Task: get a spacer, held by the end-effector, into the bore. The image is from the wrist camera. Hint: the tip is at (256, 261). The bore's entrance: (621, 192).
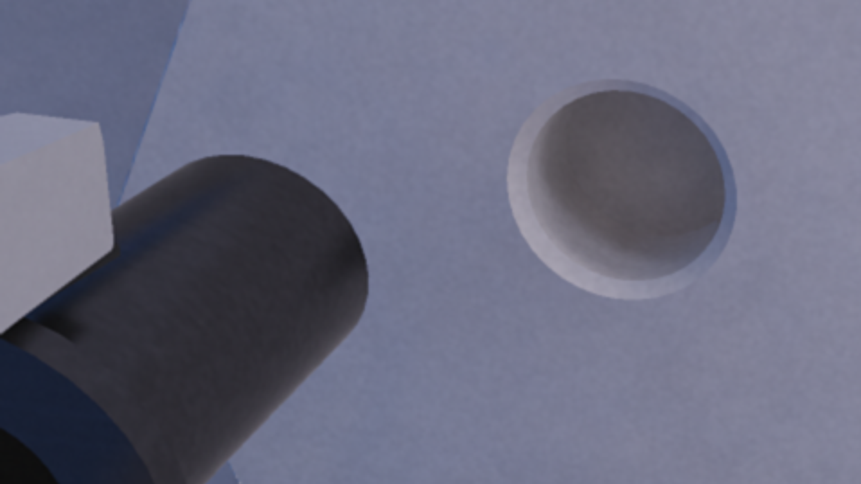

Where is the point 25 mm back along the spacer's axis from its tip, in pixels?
(11, 460)
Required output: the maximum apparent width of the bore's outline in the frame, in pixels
206 px
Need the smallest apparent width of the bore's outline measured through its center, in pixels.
184 px
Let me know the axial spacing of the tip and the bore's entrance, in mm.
22 mm
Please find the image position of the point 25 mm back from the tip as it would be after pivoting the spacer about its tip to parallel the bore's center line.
(8, 434)
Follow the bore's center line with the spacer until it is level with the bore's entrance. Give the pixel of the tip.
(390, 167)
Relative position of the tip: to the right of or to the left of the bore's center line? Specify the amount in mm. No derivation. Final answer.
Left, 20 mm
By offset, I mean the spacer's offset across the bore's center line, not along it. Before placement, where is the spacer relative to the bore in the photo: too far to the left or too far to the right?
It's too far to the left.
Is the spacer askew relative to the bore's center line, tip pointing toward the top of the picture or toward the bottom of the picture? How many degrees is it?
Up, 4°
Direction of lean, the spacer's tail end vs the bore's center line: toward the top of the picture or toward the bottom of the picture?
Down
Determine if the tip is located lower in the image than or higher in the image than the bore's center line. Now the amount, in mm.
Higher, 2 mm
